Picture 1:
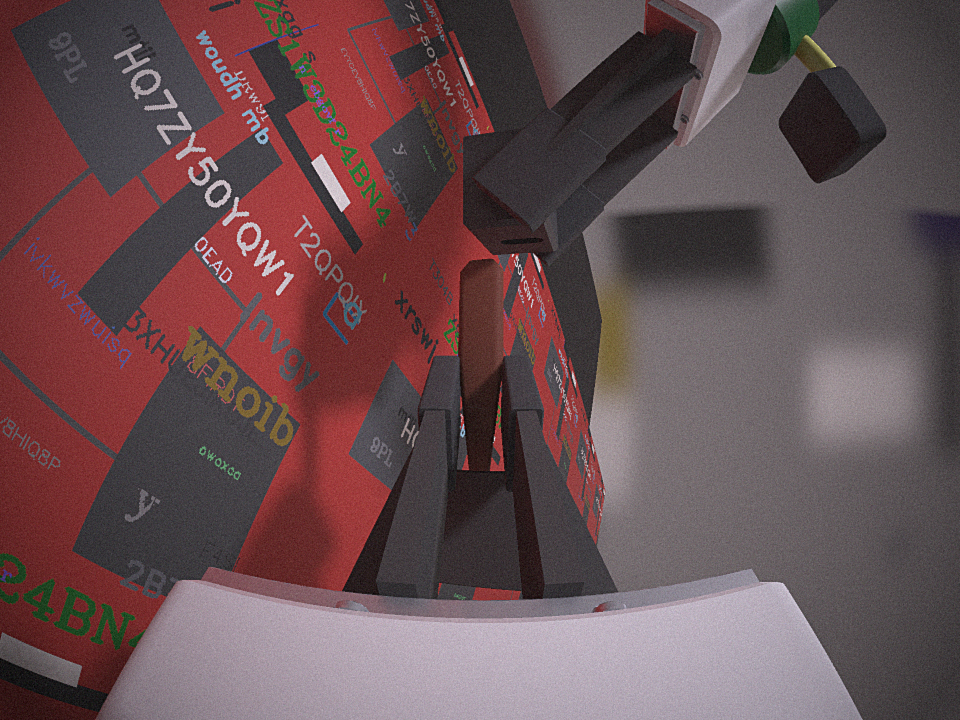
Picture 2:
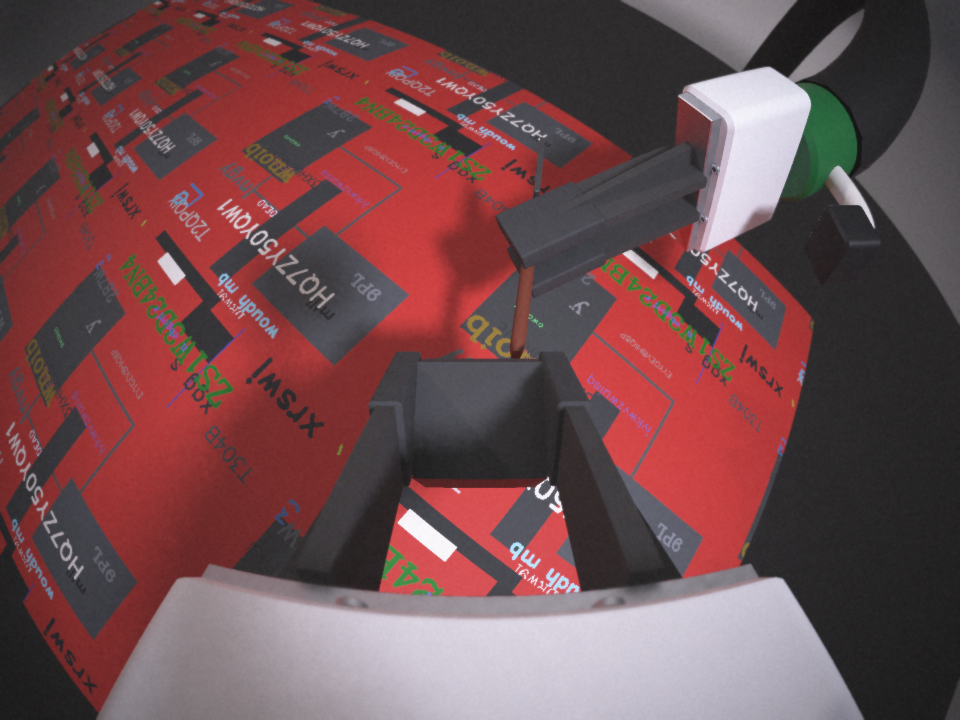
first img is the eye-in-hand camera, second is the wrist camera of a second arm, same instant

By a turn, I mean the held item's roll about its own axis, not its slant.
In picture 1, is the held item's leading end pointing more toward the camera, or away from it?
Away

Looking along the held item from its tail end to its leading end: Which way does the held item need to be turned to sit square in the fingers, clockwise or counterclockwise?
Clockwise

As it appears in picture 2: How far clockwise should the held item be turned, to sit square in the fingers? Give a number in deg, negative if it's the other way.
-15

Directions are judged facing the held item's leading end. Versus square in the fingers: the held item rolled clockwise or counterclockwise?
Clockwise

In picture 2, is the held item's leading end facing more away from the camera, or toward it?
Toward
